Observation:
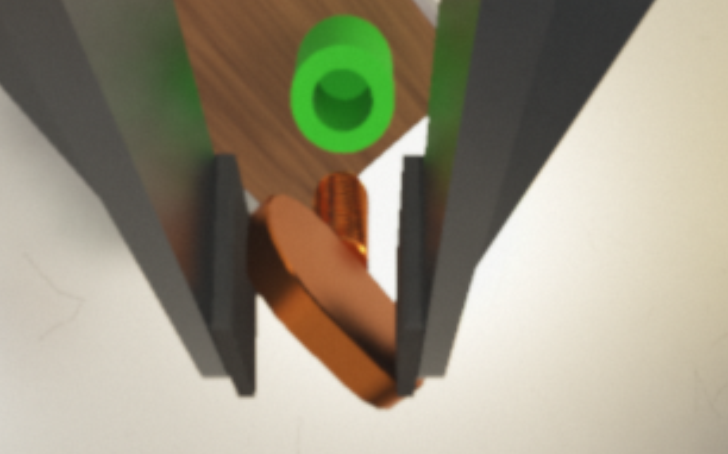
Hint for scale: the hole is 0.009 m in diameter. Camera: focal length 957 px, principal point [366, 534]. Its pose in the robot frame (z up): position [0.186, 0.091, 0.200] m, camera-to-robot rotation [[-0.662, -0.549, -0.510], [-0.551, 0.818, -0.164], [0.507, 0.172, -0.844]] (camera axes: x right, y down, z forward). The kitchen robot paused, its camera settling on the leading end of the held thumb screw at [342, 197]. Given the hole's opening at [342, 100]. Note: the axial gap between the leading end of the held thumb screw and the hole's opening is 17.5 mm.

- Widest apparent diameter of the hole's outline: 64 px
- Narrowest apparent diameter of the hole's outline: 61 px
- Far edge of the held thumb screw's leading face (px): [340, 223]
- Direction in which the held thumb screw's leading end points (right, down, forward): [0.00, -0.68, 0.73]
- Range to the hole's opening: 15.5 cm

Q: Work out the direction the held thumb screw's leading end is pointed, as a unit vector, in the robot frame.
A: [0.00, -0.68, -0.74]

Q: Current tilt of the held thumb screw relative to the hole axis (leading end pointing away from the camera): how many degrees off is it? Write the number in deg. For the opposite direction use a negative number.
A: 0

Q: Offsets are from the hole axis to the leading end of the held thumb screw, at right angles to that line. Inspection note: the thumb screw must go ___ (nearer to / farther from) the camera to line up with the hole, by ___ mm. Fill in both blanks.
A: Nearer to, 7 mm

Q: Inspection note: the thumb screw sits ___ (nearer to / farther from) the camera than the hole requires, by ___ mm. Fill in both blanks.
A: Farther from, 7 mm

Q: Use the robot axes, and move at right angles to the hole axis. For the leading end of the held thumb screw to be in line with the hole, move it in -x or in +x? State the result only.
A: +x

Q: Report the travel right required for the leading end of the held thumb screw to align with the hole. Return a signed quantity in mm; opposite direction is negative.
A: -1

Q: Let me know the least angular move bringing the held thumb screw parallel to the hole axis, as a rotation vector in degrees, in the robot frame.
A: [0, 0, 0]

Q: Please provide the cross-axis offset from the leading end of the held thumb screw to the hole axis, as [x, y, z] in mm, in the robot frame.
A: [5.4, -3.4, 3.1]
